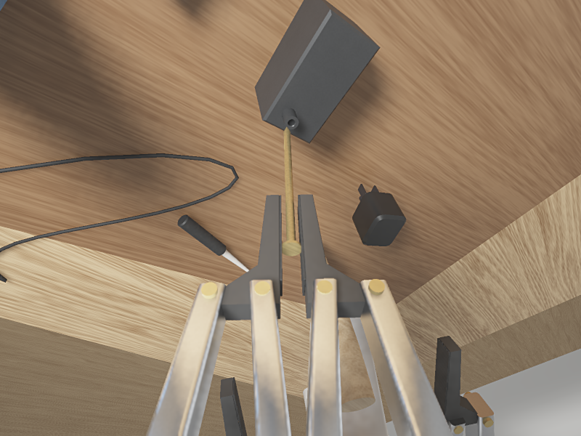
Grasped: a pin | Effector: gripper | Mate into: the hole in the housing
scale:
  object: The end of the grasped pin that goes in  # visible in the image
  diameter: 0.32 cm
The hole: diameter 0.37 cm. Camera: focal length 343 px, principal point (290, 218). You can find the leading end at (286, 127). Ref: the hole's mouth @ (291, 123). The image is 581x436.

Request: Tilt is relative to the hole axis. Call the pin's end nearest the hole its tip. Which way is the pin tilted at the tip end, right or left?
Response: Right

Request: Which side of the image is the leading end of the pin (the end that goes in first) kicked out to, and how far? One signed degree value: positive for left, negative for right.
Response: -8°

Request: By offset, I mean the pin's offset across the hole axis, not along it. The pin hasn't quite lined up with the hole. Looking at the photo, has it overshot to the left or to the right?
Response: It has overshot to the left.

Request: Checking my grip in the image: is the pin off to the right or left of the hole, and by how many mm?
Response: Left, 3 mm

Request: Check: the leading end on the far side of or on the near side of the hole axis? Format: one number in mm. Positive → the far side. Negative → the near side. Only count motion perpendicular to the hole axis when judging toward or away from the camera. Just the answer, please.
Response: -2
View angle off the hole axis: 31°

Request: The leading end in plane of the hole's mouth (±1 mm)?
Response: No
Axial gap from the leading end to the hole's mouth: 6 mm
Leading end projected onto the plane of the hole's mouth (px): (284, 120)
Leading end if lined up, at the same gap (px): (293, 129)
